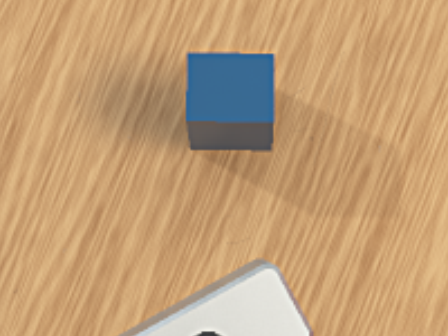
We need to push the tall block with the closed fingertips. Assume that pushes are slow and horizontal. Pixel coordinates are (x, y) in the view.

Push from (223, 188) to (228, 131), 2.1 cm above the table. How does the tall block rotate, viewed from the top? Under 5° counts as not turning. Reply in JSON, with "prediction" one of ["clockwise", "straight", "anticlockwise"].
{"prediction": "straight"}
